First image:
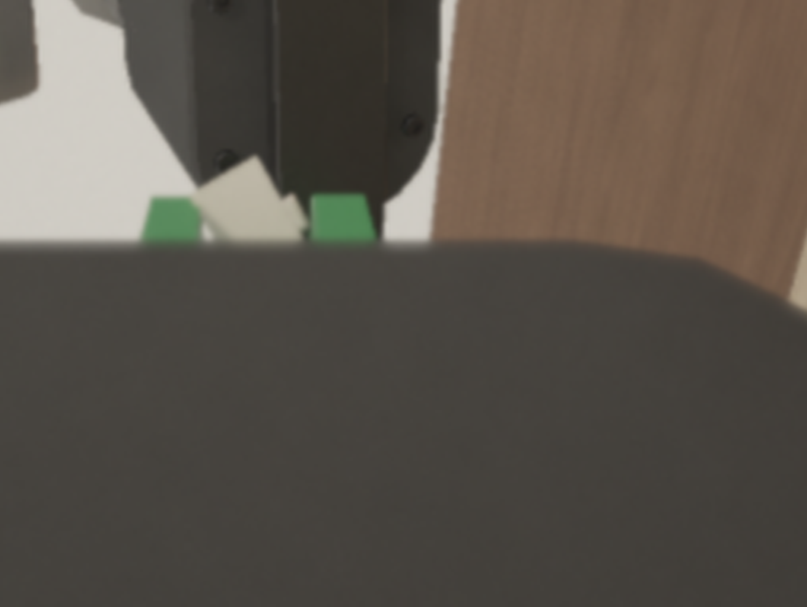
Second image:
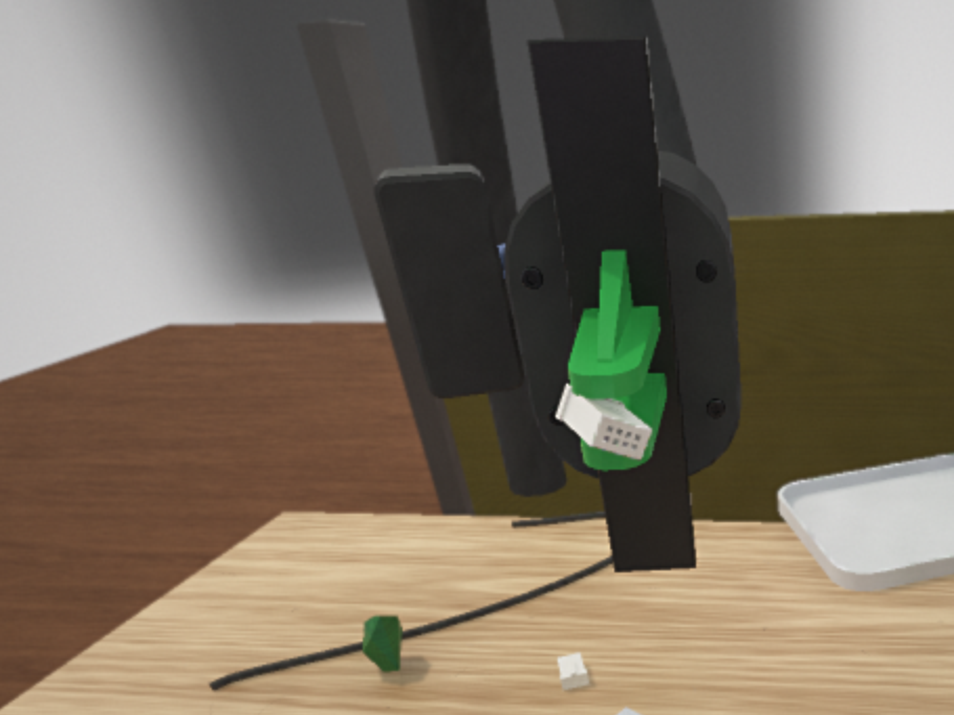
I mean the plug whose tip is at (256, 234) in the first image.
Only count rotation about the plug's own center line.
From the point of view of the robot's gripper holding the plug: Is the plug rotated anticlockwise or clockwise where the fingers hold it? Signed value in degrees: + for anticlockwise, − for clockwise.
30
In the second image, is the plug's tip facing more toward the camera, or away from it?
toward
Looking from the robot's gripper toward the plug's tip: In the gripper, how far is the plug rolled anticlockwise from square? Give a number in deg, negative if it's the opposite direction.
30
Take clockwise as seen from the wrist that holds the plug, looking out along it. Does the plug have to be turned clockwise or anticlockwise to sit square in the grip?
clockwise
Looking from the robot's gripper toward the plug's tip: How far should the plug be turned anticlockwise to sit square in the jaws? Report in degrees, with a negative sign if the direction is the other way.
-30
